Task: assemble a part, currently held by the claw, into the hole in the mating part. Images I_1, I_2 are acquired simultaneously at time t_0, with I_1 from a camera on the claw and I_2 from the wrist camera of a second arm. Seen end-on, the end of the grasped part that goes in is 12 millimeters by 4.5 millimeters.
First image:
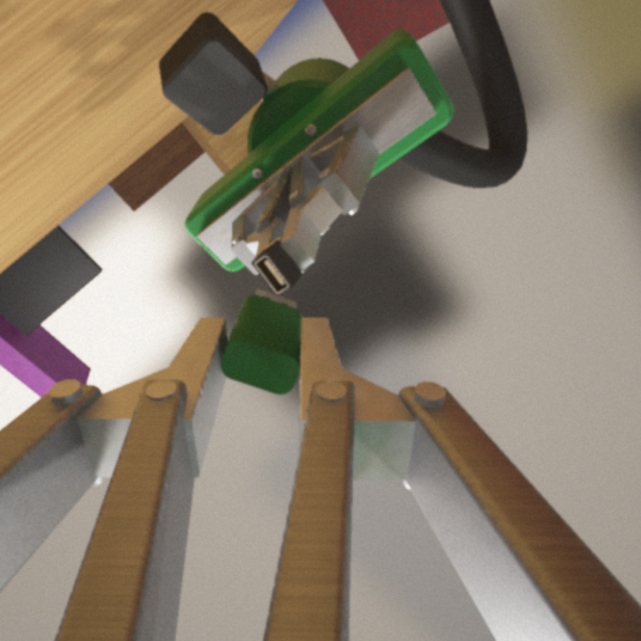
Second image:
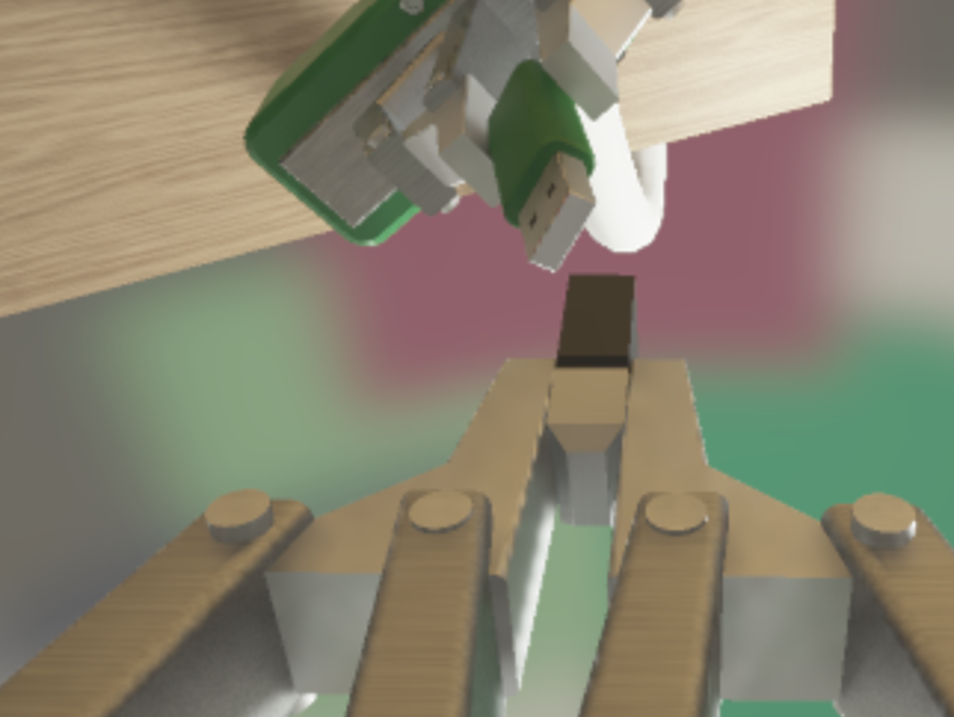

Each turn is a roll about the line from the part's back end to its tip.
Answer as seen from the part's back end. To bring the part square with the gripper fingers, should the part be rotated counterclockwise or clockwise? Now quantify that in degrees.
counterclockwise, 20°
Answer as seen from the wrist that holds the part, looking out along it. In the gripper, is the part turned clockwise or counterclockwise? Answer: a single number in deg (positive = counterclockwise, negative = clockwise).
-20
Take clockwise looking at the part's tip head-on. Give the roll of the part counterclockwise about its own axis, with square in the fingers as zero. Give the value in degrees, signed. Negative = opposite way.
20
